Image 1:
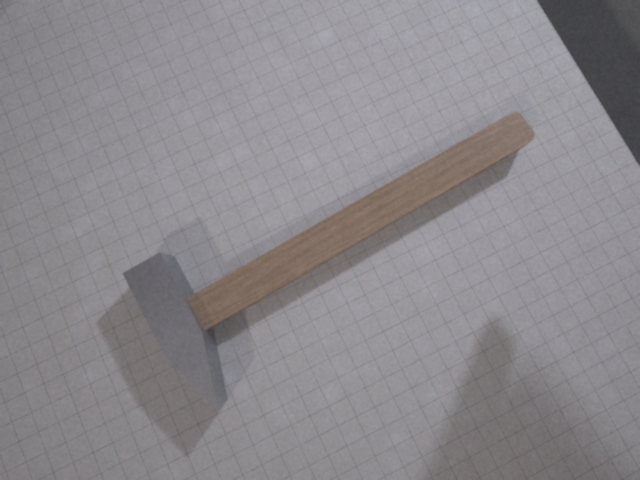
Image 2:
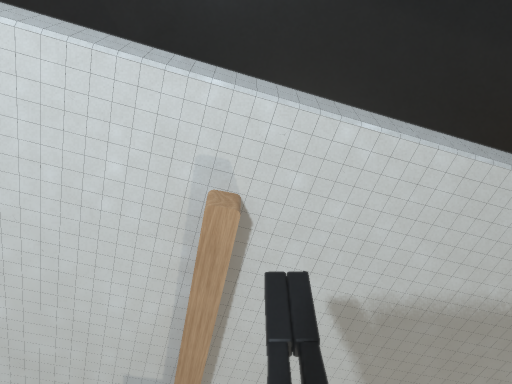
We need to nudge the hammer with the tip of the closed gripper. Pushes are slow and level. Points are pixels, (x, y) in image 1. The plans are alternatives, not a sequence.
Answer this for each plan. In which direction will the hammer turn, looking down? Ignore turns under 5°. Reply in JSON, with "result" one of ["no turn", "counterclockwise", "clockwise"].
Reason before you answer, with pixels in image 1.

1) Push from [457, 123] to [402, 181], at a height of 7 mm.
Center of mass: [205, 304]
Looking along the push, its line passes 33 mm left of the center of mass.
The fingertip meets that side 74° from head-on, so it slides along it, and the force ends up near the center of mass.
Answer: {"result": "no turn"}

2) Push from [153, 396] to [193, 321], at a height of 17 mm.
Center of mass: [205, 304]
Looking along the push, its line passes 1 mm left of the center of mass.
That leaves almost no lever to turn it.
Answer: {"result": "no turn"}

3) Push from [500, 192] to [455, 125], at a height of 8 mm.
Center of mass: [205, 304]
Looking along the push, its line passes 185 mm right of the center of mass.
Pushing on the right turns it counterclockwise.
Answer: {"result": "counterclockwise"}

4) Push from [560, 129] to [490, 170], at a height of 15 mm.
Center of mass: [205, 304]
Looking along the push, its line passes 16 mm left of the center of mass.
The fingertip meets that side 45° from head-on, so it slides along it, and the force ends up near the center of mass.
Answer: {"result": "no turn"}
